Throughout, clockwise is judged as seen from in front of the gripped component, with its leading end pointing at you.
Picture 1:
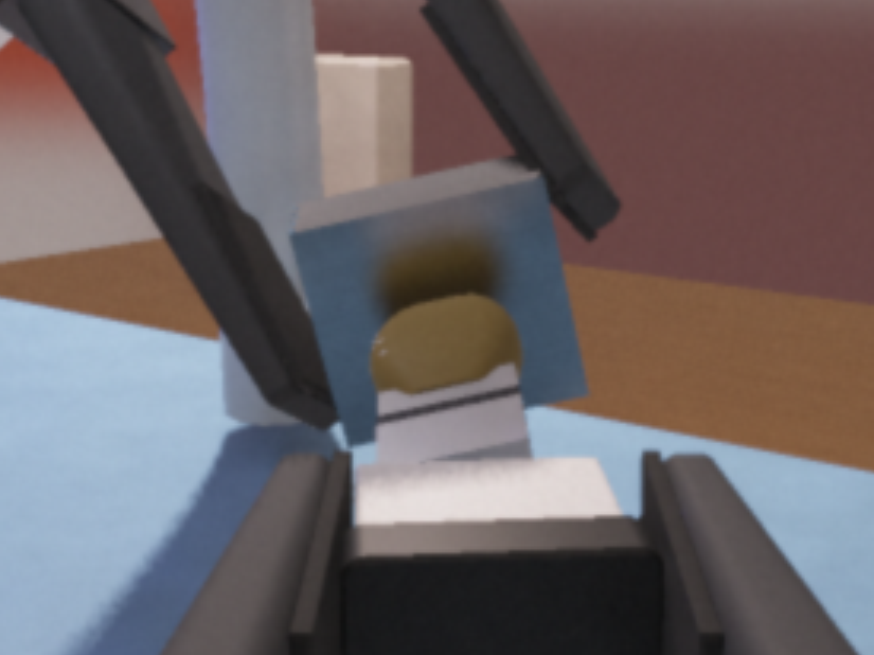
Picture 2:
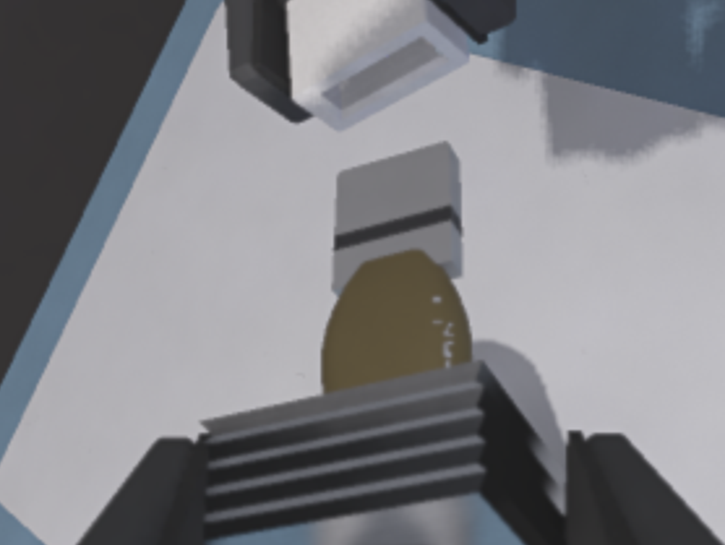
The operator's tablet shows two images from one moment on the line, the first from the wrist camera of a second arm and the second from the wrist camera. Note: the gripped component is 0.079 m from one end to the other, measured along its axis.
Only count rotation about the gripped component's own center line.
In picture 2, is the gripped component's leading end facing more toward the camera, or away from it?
Away
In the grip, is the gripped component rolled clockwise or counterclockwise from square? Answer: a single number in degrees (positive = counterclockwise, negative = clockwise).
-25
